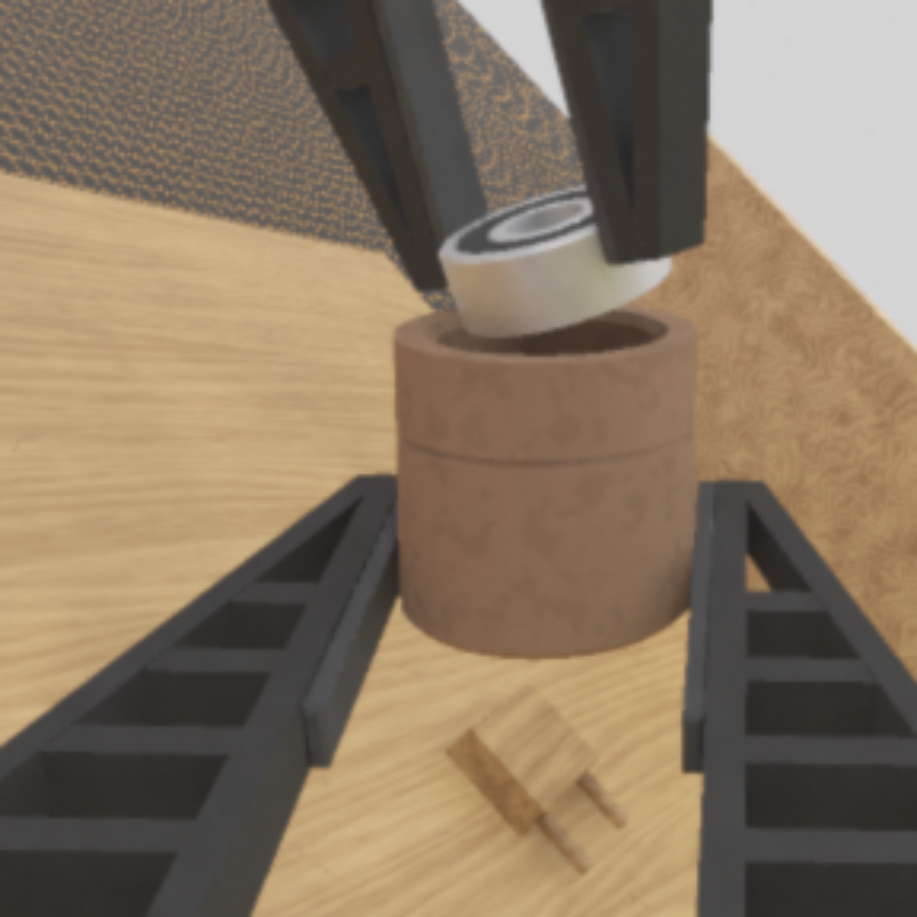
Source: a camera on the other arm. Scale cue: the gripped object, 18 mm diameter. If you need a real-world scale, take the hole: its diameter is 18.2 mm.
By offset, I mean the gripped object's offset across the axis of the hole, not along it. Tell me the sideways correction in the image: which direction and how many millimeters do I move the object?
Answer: Left, 2 mm
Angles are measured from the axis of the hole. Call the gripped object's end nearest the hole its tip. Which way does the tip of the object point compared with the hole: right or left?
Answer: Right
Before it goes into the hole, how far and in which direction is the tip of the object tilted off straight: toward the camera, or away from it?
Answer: 6.0° away from the camera
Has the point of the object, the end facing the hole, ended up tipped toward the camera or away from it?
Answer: Away from it
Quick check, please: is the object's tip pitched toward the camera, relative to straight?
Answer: No
